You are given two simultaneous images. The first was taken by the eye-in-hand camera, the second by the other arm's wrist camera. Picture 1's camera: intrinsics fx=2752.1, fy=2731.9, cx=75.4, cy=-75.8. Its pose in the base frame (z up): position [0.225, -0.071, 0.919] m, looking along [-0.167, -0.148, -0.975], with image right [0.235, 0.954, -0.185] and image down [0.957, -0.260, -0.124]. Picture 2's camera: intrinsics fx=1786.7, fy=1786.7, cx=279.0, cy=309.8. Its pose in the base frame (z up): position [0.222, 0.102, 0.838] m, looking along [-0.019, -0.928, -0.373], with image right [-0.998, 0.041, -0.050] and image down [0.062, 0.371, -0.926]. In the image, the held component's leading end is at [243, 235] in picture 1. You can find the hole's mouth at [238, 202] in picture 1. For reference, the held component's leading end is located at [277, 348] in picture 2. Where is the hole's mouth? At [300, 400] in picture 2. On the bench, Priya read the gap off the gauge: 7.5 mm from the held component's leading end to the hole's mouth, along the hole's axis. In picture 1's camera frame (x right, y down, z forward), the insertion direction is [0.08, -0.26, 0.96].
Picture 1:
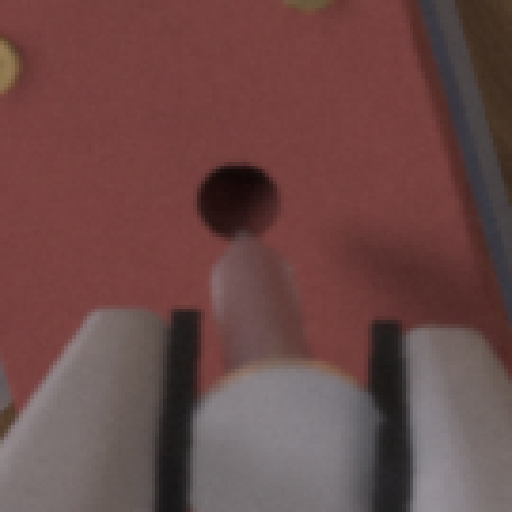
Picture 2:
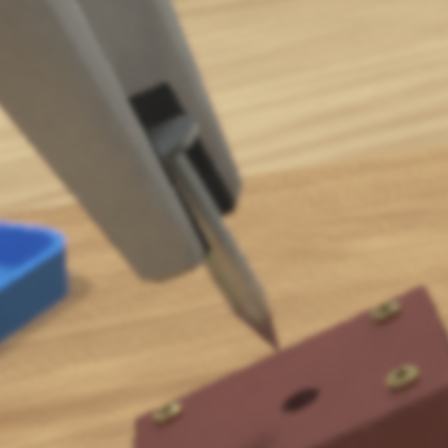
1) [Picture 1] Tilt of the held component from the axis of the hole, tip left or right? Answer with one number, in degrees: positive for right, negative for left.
-5

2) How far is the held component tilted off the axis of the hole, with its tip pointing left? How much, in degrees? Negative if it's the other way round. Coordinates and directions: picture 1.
+5

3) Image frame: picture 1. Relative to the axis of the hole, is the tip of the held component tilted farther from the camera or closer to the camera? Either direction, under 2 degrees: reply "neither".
neither

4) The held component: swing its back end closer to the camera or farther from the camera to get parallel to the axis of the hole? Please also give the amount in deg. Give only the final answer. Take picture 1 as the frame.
0 degrees

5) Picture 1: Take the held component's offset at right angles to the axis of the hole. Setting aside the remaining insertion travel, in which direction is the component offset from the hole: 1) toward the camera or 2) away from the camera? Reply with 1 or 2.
1
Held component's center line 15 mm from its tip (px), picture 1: [263, 340]
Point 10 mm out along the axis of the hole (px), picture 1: [235, 263]
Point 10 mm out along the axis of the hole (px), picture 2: [263, 331]
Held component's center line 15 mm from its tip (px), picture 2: [215, 247]
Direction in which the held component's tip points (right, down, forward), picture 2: [0.47, 0.78, 0.42]
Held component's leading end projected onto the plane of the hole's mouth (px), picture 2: [305, 400]
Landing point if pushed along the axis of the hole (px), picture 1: [246, 190]

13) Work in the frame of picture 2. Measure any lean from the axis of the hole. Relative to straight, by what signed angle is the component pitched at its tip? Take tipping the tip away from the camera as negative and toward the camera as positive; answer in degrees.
-4°
